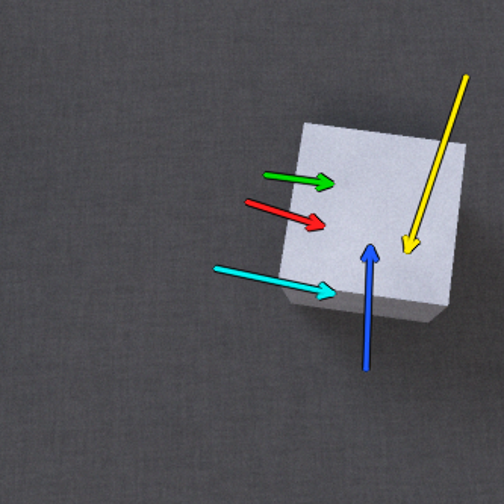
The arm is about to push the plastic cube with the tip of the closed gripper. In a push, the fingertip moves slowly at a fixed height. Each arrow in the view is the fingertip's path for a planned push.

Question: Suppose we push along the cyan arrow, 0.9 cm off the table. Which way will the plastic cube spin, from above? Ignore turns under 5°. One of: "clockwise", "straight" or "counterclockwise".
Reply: counterclockwise
